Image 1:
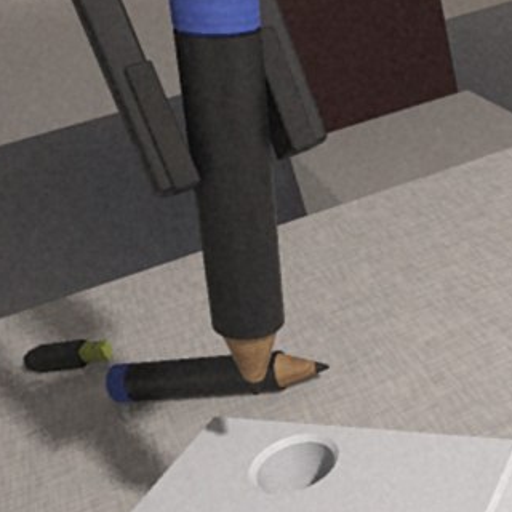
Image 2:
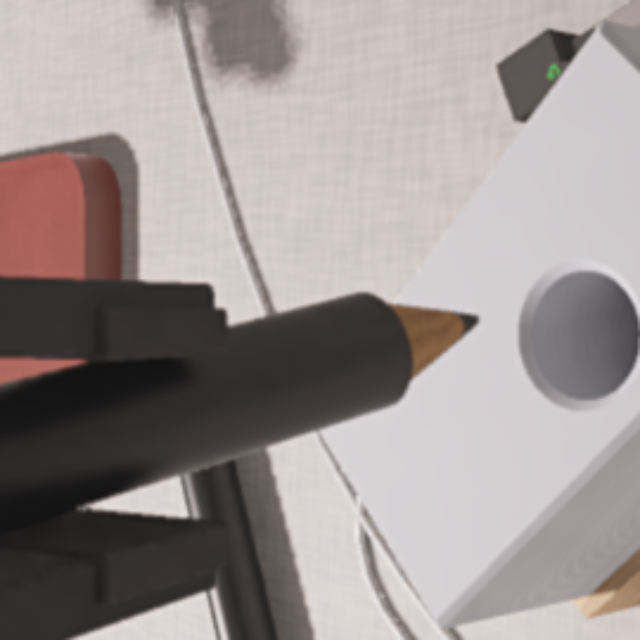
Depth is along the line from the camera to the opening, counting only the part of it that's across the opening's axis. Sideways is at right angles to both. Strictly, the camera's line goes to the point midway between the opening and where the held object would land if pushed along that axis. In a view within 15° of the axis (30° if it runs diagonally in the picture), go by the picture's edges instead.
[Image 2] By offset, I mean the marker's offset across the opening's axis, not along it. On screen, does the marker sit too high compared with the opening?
Yes

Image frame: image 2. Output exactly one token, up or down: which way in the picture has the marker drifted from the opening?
up

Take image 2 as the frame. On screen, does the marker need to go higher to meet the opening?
No

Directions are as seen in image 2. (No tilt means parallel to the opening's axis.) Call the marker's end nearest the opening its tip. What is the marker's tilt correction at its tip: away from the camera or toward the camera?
The tip needs 5° away from the camera.

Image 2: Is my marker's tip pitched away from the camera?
No.

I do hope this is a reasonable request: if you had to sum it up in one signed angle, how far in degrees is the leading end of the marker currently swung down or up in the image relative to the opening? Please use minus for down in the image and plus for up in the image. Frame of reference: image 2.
+11°

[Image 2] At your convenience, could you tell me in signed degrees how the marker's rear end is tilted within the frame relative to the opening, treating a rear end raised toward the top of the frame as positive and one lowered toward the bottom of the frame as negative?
-11°
